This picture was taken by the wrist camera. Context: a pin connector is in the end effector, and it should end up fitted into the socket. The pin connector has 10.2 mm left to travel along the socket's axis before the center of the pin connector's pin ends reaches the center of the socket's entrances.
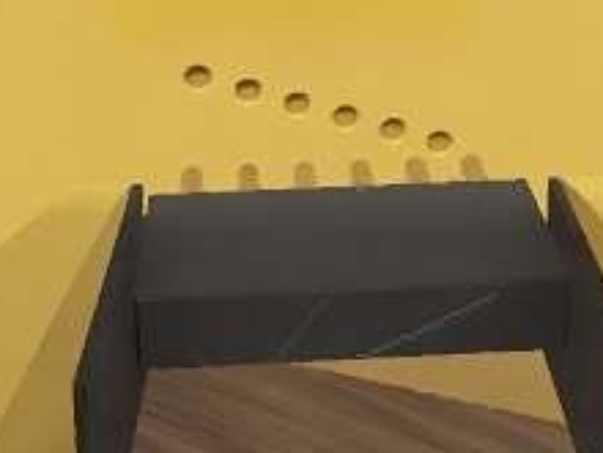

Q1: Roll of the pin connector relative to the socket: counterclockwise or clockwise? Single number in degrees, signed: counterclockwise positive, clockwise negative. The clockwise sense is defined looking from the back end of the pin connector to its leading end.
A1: 20

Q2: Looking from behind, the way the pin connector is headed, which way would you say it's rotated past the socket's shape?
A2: Counterclockwise.

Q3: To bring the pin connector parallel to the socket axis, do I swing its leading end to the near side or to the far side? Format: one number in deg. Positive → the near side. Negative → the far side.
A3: 7

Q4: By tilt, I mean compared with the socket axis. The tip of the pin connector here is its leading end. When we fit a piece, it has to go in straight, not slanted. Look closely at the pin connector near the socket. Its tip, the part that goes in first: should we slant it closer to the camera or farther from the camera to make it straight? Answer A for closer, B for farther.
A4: A

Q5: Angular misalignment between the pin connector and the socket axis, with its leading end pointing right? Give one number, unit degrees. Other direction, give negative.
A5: 1

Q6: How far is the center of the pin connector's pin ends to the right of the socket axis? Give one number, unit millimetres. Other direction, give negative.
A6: 0.0

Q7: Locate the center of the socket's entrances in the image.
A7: (321, 111)

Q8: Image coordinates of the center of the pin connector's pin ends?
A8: (332, 170)

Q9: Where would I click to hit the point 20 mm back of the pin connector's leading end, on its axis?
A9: (350, 292)

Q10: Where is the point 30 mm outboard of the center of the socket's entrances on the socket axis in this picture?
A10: (356, 316)

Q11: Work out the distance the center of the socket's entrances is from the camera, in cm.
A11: 12.3 cm

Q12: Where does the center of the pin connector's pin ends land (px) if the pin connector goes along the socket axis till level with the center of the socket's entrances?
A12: (322, 112)

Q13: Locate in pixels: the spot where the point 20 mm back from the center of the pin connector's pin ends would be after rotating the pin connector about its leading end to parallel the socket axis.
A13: (357, 318)
